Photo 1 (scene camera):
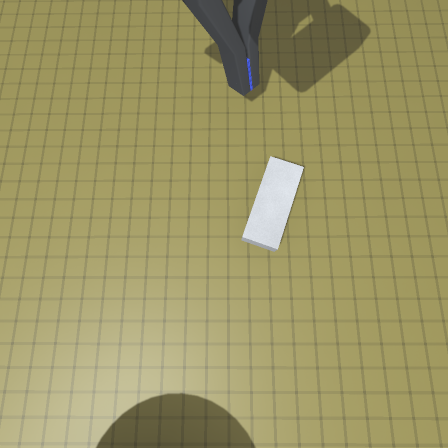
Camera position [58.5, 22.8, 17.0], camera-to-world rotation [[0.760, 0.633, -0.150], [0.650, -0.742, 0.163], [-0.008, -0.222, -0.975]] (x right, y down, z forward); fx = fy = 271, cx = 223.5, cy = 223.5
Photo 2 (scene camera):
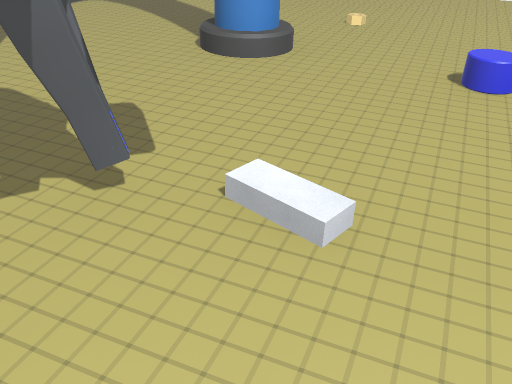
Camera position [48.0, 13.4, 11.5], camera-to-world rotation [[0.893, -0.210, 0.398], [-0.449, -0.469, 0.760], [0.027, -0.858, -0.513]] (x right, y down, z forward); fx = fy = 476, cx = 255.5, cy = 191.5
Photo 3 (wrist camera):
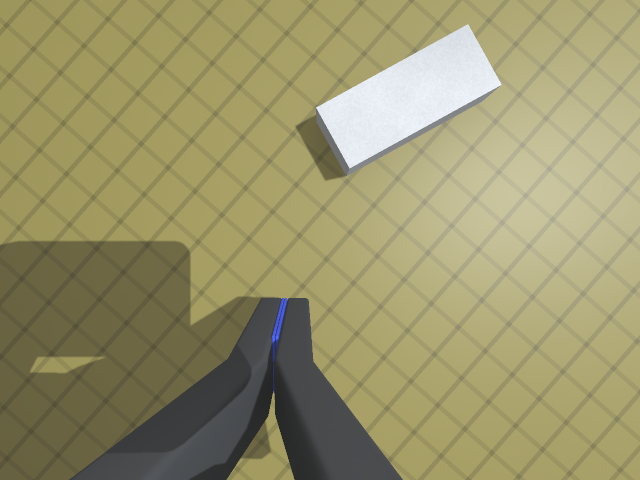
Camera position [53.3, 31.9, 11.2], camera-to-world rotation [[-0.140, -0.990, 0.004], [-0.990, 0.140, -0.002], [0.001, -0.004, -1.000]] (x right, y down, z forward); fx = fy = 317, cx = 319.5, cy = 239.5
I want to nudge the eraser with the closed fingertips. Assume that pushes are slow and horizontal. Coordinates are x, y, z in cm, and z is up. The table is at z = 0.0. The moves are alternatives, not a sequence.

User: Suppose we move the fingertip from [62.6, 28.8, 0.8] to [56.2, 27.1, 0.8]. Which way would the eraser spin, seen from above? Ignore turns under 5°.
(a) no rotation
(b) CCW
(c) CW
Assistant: c

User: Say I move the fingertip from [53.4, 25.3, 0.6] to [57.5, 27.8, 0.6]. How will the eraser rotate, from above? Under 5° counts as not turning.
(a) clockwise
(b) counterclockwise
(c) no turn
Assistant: b

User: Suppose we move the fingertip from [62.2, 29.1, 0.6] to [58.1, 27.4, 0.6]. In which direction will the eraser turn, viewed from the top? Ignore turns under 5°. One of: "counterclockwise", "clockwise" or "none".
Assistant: clockwise
